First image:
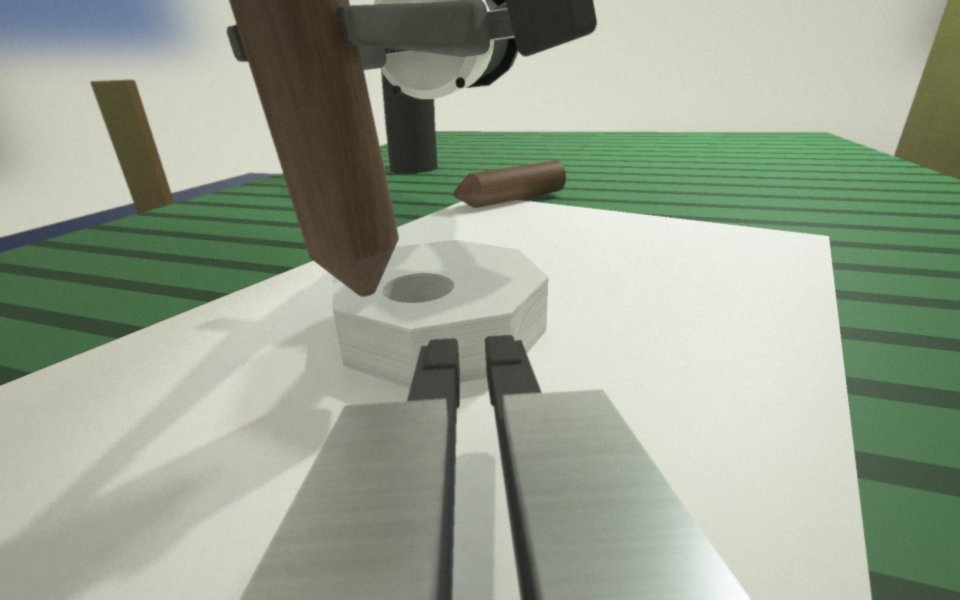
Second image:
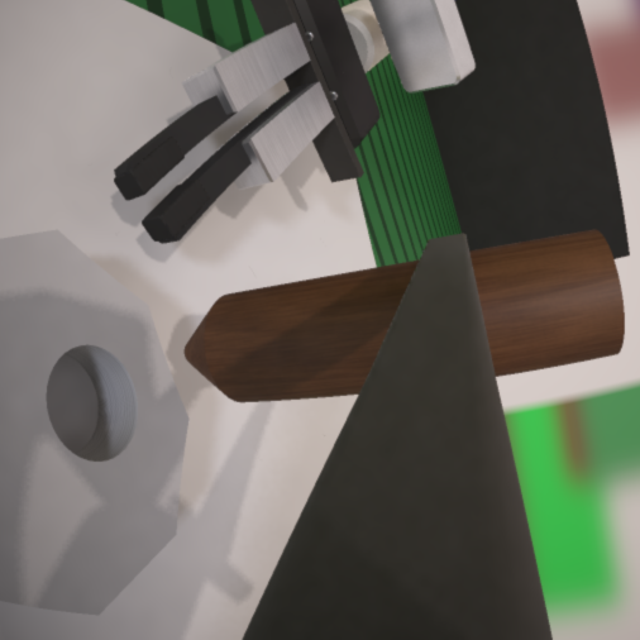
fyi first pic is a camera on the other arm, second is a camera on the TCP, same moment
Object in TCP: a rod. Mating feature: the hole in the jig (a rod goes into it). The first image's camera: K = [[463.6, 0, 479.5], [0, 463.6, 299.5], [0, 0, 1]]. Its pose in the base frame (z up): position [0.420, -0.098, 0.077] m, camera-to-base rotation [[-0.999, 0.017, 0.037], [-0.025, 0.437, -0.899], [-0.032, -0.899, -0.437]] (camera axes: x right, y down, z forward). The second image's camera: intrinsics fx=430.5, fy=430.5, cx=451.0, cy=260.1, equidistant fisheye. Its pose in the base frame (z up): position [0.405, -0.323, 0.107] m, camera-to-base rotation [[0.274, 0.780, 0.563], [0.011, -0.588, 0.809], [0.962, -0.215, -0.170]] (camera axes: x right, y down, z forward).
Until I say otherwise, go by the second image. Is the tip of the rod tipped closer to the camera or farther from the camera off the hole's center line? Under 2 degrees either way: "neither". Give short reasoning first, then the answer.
If it were straight, the rod would be seen about 44° from end-on
It's seen about 49° from end-on
Its back end leans 49 - 44 = 5° farther from the camera, so its tip points closer to the camera
So: closer

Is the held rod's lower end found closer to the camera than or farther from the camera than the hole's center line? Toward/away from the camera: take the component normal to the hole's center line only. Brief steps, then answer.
The second image: tip at (191, 352), hole at (94, 403)
The first image: tip at (367, 292), hole at (418, 287)
Let g be the gap along the axis, d the offset away from the second image's camera, and s the offset downward in the second image
s ≈ -11.3 mm
In the second image it looks 31.5 mm out along the axis: 0.5 g + 0.86 d + 0.07 s = 31.5
In the first image it looks -0.3 mm out along the axis: 0.91 g - 0.23 d + 0.33 s = -0.3
Solving: g = 11.6 mm, d = 30.8 mm
So: farther

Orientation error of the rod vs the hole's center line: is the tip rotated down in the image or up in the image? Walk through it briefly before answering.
Tip at (191, 352)
50 mm back along its center line: (338, 335)
If it were straight, that would be at (330, 329)
The difference has a component of 7.0 px down in the image
At about 3.98 px/mm, that's 7.0 / 3.98 = 1.8 mm
Its back end leans asin(1.8 / 50) = 2° that way, so its tip points up in the image
So: up

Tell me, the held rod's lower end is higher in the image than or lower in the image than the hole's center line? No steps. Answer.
higher
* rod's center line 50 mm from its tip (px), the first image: (330, 151)
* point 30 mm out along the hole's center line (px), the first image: (411, 219)
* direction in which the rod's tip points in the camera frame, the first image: [0.12, 0.88, 0.46]
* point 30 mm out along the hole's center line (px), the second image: (158, 401)
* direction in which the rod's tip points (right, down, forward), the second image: [-0.98, 0.17, 0.09]
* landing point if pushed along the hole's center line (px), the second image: (167, 356)
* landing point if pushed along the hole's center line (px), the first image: (371, 320)

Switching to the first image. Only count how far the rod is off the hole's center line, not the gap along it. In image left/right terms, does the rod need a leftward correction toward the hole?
No

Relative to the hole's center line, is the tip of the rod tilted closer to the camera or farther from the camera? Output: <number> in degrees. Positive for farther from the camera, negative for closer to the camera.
1
